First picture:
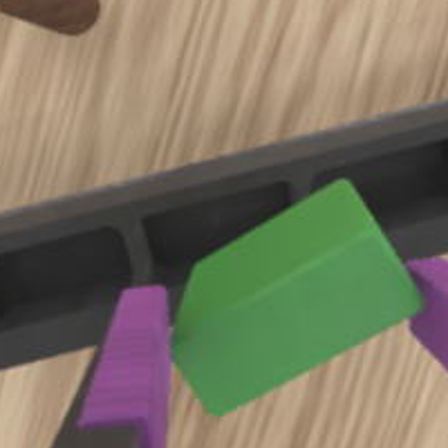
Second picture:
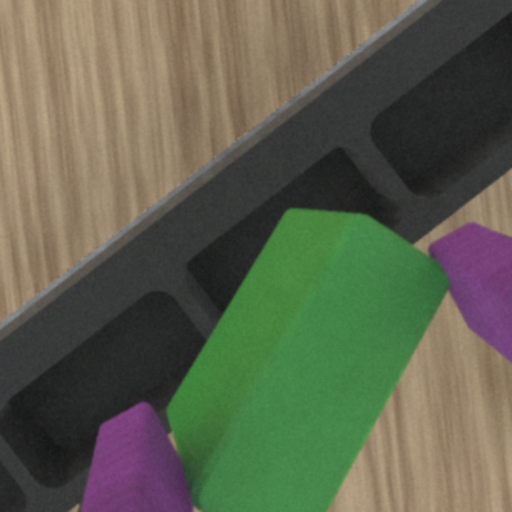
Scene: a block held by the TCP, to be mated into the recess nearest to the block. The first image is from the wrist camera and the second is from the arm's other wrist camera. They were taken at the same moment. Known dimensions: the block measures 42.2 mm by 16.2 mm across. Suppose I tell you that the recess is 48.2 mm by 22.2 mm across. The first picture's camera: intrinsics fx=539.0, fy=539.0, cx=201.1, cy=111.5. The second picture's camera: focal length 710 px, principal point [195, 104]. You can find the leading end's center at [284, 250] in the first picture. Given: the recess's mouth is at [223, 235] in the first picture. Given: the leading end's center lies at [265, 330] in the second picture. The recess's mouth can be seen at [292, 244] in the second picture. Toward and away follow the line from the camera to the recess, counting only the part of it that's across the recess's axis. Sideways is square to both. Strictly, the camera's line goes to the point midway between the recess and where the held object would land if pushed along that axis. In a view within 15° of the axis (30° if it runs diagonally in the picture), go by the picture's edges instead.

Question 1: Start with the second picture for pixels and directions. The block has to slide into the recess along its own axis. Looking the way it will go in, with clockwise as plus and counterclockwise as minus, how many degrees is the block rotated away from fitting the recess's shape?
-19°
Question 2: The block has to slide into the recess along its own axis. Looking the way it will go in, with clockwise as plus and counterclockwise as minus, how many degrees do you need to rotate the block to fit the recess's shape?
+19°
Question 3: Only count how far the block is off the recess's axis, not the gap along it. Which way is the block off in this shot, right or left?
It's off to the left.
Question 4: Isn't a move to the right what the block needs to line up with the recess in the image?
Yes
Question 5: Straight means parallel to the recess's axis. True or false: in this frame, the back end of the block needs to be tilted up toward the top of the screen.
False
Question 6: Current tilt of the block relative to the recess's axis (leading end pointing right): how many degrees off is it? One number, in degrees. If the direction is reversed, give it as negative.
-7
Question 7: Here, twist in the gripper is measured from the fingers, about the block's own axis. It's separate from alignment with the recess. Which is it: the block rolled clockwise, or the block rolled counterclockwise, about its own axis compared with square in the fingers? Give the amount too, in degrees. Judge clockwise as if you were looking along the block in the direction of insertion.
counterclockwise, 28 deg
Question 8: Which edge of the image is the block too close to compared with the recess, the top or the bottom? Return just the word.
bottom
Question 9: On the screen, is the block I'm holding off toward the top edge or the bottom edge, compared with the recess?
bottom
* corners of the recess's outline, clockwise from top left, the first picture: [131, 219], [294, 177], [312, 250], [151, 292]
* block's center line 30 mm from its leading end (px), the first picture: [289, 313]
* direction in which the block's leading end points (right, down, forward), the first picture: [0.12, -0.12, 0.99]
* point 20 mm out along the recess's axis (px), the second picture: [306, 263]
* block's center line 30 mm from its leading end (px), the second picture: [315, 373]
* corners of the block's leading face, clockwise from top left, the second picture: [290, 210], [356, 253], [239, 457], [169, 412]
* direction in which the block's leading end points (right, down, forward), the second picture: [-0.13, 0.12, 0.98]
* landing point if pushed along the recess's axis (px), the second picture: [252, 288]
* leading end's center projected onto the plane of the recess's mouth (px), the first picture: [264, 216]
